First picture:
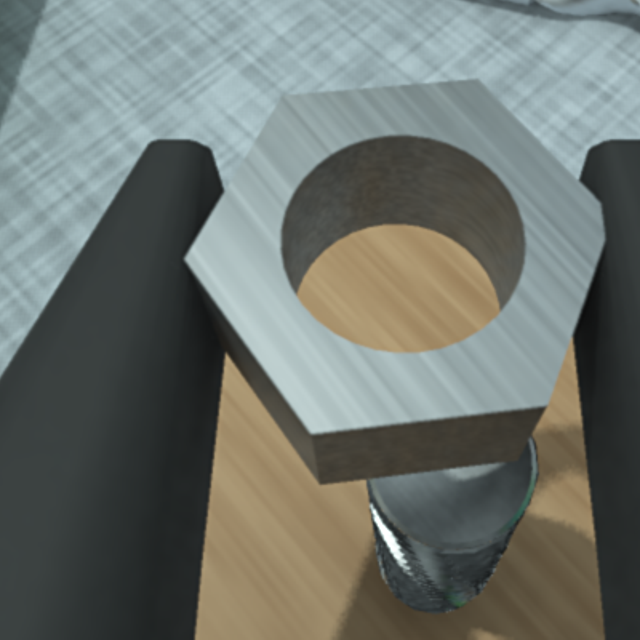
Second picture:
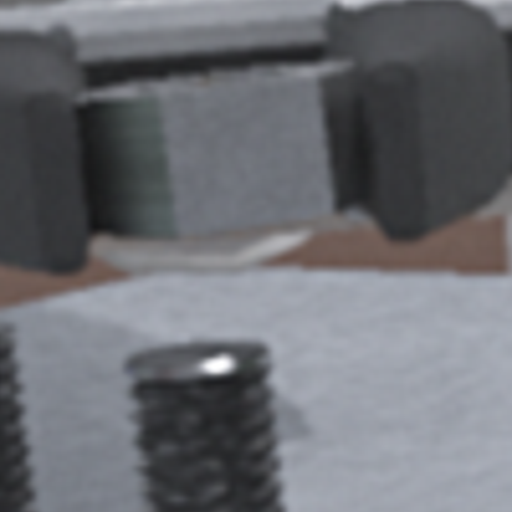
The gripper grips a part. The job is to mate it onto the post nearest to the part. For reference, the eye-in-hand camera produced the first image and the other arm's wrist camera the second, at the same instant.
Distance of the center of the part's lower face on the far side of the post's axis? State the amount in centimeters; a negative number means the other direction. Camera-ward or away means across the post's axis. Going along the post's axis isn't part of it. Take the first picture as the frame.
0.74
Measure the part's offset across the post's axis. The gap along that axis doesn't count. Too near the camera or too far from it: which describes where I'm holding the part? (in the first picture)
Too far from it.
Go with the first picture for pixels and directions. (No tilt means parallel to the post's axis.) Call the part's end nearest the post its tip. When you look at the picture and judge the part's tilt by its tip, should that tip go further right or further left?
The tip should go further right.
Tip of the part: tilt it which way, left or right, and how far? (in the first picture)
2° to the right
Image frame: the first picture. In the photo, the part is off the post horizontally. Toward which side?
The left side
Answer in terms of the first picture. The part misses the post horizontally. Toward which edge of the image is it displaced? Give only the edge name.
left
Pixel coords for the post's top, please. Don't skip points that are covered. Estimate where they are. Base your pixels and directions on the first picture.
(452, 459)
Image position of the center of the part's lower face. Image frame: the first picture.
(397, 315)
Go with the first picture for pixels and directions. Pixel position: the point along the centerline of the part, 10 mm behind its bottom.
(401, 260)
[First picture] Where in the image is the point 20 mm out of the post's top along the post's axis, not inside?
(465, 386)
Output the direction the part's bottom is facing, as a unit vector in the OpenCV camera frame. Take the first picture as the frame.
[-0.03, 0.49, 0.87]
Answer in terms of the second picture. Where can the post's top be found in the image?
(197, 352)
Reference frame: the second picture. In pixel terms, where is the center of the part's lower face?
(234, 217)
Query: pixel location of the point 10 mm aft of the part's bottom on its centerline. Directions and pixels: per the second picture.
(221, 117)
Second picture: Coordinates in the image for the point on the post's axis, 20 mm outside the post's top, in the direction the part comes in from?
(177, 160)
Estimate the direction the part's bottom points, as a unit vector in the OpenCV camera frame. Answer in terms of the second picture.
[0.11, 0.98, 0.19]
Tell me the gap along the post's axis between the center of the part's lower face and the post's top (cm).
1.45
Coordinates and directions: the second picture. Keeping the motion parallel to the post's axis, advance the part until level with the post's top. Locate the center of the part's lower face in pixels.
(248, 361)
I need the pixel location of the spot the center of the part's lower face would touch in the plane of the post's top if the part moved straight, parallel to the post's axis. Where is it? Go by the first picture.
(397, 376)
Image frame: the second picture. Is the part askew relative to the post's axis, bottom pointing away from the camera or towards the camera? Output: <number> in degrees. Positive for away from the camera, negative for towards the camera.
0
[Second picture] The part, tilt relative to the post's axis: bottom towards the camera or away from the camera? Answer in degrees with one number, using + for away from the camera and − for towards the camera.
0
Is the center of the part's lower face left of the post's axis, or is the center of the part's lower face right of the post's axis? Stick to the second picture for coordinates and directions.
right
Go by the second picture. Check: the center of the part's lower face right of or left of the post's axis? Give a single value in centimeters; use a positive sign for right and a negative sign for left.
0.51
